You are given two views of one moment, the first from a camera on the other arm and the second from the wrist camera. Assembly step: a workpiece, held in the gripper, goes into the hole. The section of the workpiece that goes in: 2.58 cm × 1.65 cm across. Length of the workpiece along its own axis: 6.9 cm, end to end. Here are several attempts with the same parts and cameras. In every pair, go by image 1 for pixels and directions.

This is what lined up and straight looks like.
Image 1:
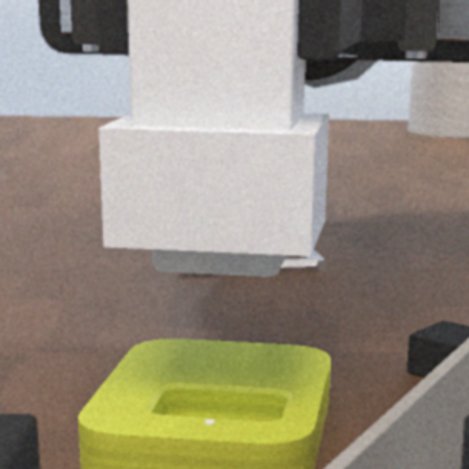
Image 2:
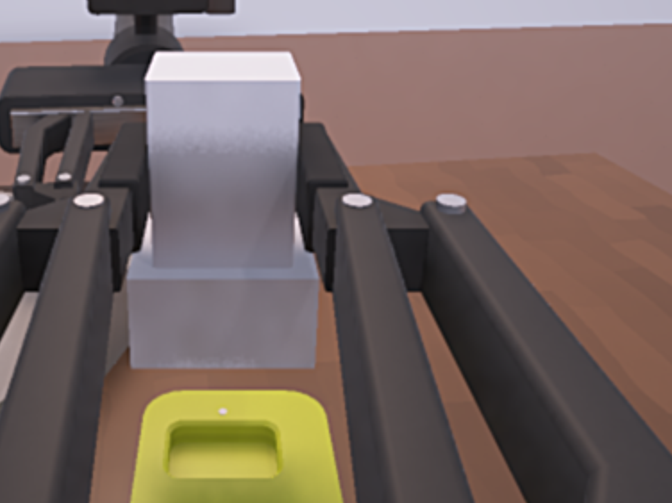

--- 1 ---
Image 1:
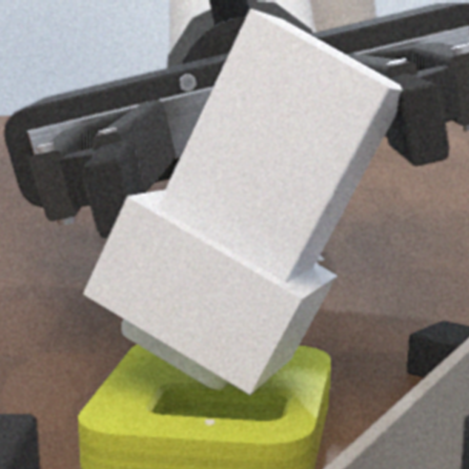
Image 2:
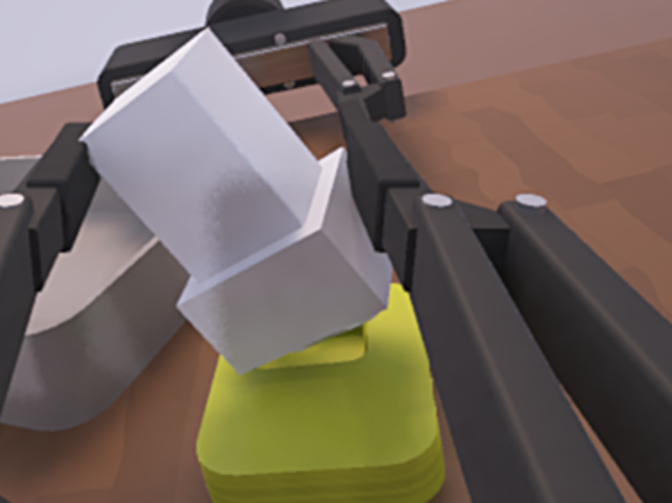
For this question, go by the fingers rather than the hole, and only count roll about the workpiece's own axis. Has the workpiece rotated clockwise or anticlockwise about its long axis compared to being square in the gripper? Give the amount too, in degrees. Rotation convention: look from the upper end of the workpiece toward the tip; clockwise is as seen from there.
clockwise, 20°
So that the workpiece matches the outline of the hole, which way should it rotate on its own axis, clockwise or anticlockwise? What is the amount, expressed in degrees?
anticlockwise, 9°
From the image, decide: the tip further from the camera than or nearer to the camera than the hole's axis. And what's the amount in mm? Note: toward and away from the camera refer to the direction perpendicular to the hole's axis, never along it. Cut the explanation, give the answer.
further, 5.6 mm
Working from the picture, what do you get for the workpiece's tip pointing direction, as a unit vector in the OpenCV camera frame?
[-0.45, 0.81, 0.37]

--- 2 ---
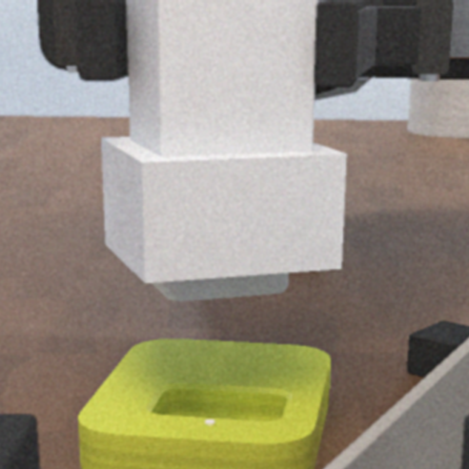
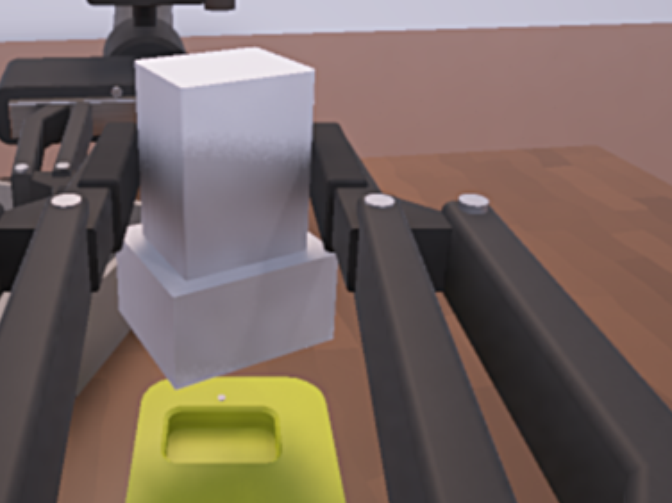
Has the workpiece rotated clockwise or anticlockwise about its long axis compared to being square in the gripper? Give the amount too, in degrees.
anticlockwise, 27°
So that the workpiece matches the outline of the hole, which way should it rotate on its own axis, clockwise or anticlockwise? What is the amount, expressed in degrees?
clockwise, 27°
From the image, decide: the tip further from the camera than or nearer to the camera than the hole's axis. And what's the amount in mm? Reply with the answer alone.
nearer, 0.1 mm
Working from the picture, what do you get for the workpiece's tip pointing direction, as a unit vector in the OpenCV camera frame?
[-0.01, 0.92, 0.38]
